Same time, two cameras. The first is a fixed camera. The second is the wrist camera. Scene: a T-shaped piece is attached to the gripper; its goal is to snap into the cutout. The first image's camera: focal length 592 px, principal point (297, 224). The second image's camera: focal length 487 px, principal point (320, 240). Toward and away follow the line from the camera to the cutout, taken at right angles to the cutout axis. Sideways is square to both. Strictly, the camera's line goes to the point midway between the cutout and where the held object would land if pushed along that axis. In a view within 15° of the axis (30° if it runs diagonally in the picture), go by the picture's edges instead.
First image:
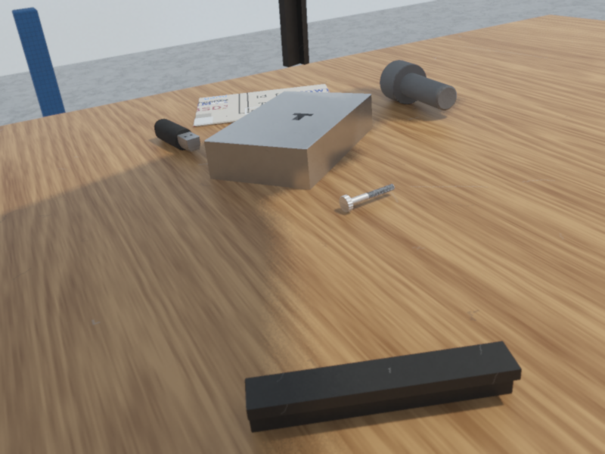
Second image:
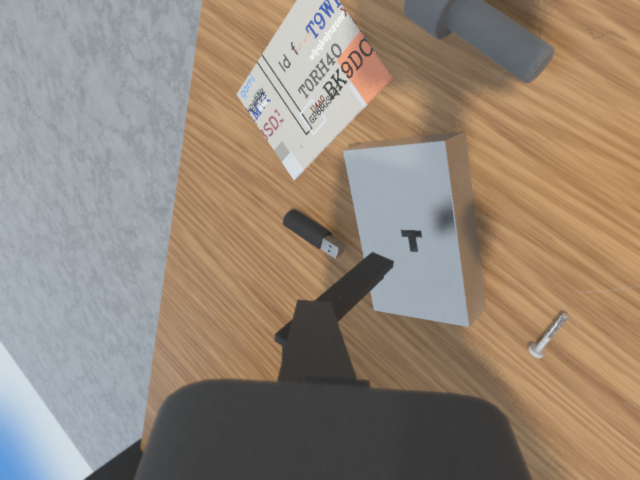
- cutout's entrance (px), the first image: (299, 116)
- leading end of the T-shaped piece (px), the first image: (293, 64)
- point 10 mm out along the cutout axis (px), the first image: (298, 97)
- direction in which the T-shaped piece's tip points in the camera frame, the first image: [0.06, 0.85, 0.52]
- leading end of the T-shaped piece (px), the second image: (381, 266)
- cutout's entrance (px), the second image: (412, 241)
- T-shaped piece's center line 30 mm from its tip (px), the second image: (344, 300)
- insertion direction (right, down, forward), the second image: [0.64, -0.36, 0.68]
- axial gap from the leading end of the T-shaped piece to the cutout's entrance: 27.0 mm
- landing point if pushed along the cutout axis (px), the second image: (413, 243)
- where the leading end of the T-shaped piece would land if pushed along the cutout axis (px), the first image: (298, 117)
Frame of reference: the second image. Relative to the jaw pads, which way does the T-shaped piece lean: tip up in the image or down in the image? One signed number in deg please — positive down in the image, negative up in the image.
-2.4
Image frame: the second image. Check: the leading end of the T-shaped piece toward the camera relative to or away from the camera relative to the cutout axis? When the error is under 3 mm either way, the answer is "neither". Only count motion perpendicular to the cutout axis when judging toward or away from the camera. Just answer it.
neither
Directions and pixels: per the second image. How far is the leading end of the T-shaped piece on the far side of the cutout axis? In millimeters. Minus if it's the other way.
0.7
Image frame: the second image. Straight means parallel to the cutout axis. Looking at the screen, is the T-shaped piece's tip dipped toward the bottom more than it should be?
No
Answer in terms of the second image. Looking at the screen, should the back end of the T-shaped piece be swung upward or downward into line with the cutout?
upward
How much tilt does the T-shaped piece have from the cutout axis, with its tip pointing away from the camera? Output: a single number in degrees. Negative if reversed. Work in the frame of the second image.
1.2
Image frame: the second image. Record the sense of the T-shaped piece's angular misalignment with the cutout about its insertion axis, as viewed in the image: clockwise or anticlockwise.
clockwise
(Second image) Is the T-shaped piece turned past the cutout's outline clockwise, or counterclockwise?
clockwise
